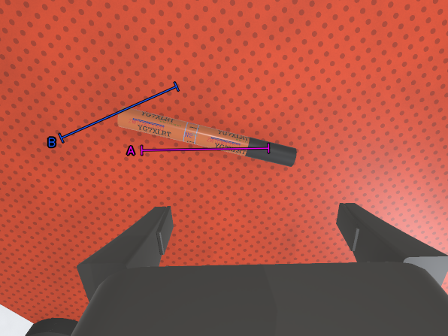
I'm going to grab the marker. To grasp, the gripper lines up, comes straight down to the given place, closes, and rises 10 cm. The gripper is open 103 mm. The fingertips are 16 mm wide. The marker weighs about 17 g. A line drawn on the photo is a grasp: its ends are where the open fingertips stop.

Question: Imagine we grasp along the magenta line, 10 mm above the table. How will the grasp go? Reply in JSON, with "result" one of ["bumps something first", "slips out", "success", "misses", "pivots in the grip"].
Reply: {"result": "bumps something first"}
